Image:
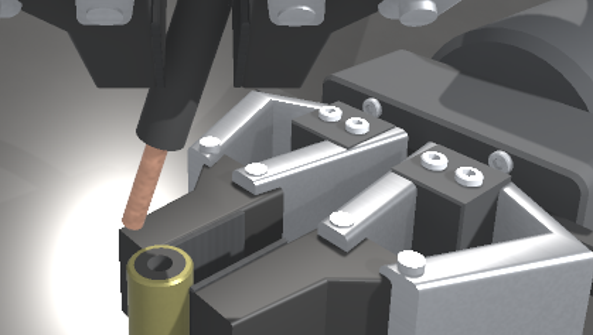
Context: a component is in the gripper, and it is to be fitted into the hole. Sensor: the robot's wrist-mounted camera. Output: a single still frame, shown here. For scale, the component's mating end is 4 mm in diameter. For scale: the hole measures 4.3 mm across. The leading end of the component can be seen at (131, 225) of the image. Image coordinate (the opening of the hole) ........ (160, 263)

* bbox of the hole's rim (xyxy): [147, 255, 172, 271]
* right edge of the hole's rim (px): (172, 262)
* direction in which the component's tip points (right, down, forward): [-0.30, 0.91, 0.27]
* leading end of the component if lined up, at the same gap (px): (160, 258)
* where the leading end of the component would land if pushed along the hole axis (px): (131, 230)
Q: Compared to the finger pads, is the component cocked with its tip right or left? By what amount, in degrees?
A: left, 17 deg
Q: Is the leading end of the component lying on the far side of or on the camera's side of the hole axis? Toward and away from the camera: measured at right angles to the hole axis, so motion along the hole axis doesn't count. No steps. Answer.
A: far side
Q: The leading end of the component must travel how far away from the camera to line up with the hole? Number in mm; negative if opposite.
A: -9.9
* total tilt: 17 deg
